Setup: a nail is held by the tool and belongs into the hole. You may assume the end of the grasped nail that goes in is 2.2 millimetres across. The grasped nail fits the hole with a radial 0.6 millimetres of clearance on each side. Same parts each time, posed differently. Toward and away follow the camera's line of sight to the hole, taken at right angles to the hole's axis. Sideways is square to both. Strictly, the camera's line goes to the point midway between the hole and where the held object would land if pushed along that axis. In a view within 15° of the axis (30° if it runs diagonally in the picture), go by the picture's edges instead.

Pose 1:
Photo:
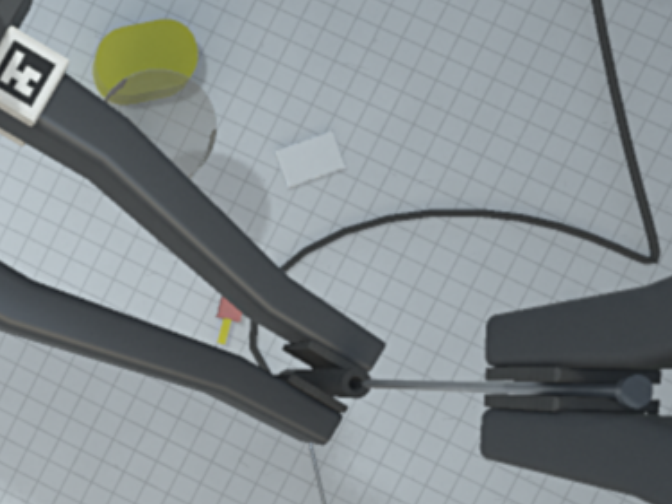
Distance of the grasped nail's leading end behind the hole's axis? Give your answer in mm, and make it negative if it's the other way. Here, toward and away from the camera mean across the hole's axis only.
0.0
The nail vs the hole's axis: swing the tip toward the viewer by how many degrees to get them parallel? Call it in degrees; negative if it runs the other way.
0
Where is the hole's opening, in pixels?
[356, 383]

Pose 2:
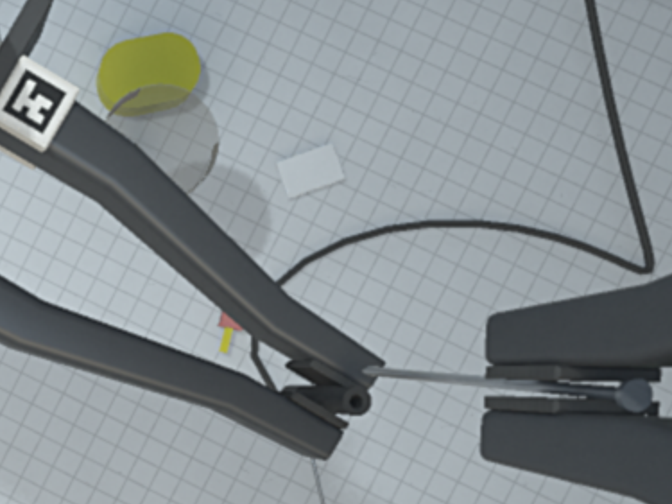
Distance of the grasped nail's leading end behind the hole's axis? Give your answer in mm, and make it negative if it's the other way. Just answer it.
-4.1
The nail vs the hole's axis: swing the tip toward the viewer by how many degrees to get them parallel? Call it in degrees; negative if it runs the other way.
0
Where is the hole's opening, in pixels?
[357, 401]

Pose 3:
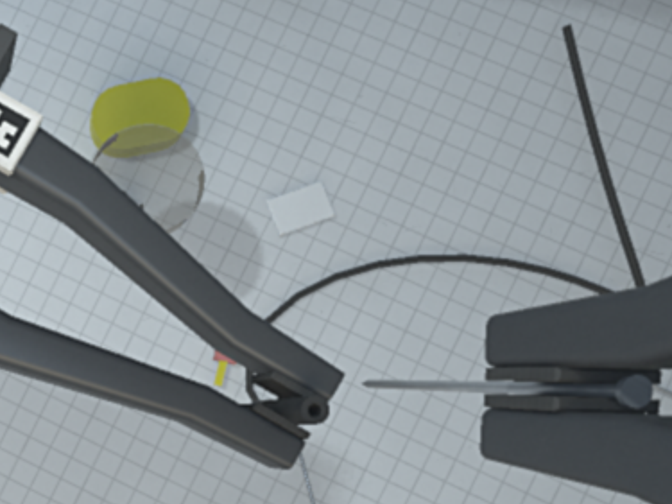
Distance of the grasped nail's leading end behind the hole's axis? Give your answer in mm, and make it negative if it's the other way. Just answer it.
4.4
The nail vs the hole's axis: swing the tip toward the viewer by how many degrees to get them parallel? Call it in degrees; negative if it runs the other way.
-1
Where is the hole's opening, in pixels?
[315, 410]

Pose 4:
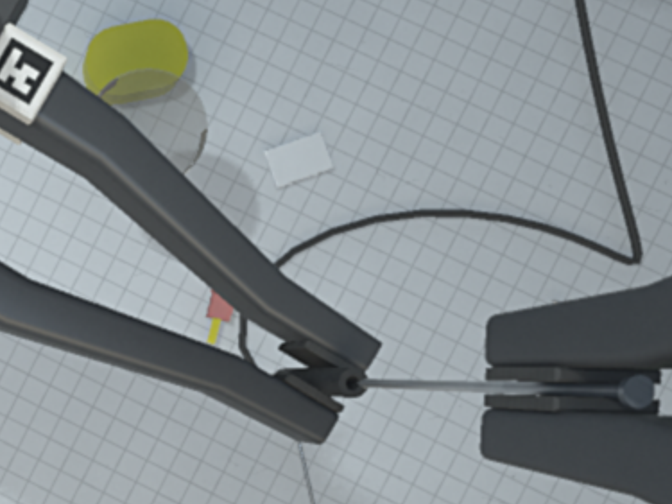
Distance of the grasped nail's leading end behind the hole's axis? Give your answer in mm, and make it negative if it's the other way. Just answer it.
-0.4
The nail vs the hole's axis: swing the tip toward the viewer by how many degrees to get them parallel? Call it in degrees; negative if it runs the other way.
0
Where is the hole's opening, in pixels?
[353, 383]

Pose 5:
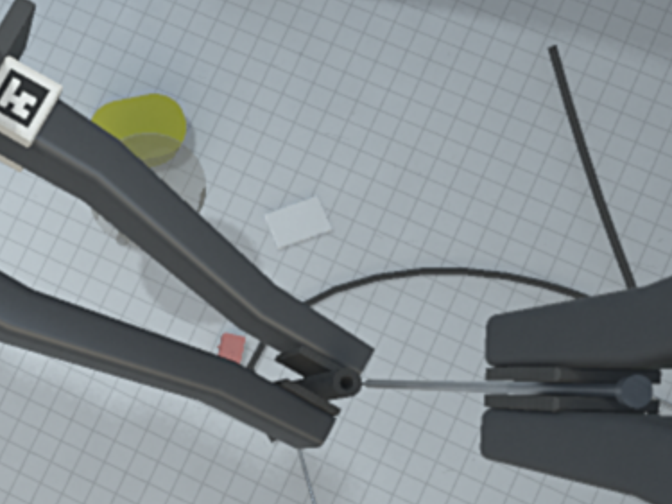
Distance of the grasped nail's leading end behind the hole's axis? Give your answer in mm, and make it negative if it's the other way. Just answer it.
-1.3
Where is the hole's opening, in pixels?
[347, 382]

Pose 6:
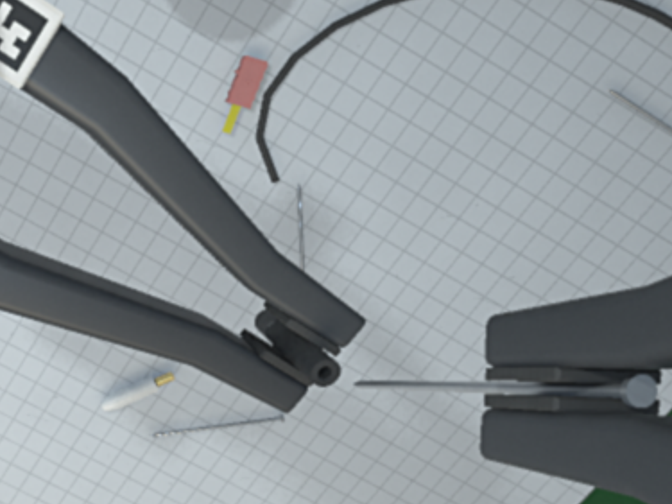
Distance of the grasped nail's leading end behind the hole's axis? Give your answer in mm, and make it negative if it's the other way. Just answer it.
4.2
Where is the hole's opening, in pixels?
[325, 373]

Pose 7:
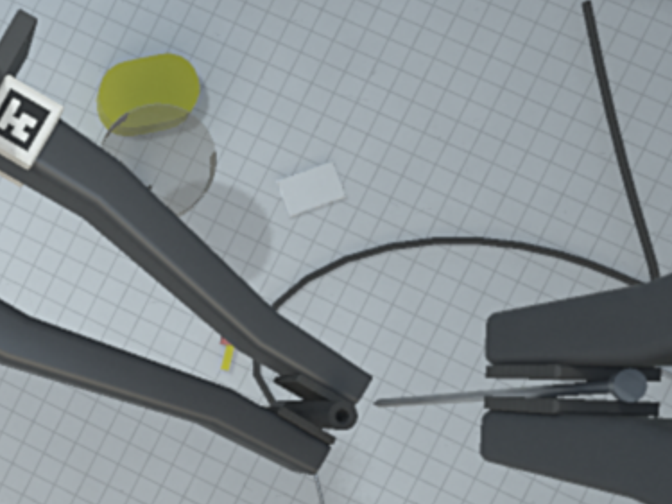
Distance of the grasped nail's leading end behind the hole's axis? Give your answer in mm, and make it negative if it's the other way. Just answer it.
2.4
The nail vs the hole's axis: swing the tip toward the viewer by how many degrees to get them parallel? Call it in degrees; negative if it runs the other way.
2
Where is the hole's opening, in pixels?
[343, 416]

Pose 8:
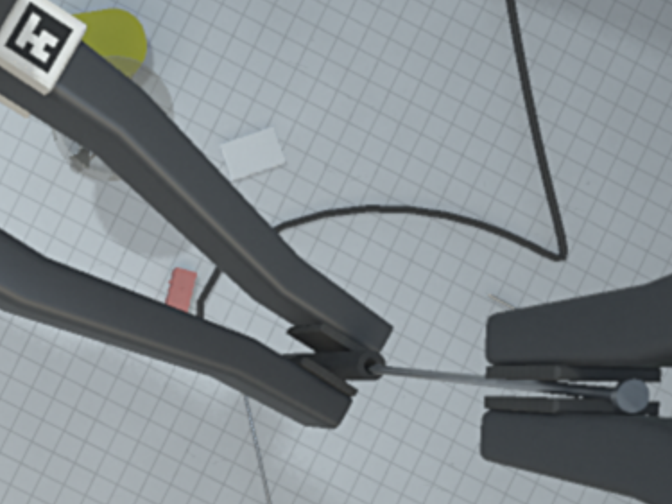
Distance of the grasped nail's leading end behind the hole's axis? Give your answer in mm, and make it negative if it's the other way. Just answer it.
-0.8
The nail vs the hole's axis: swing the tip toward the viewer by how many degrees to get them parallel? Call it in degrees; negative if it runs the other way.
8
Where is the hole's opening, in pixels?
[372, 365]
